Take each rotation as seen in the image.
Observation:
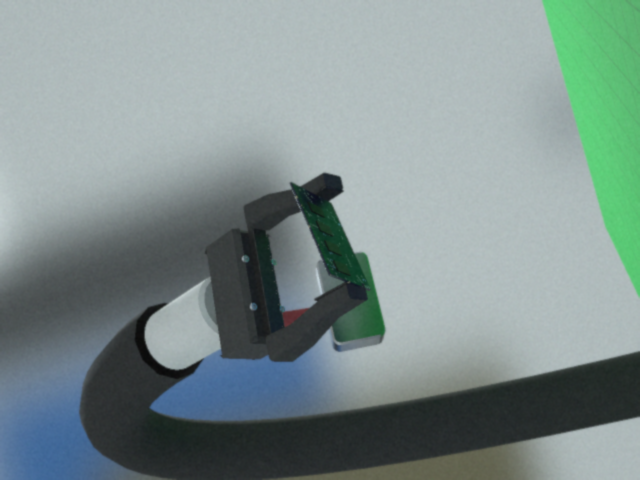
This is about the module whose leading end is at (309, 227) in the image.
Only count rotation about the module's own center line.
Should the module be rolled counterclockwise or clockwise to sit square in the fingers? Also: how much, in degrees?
clockwise, 12°
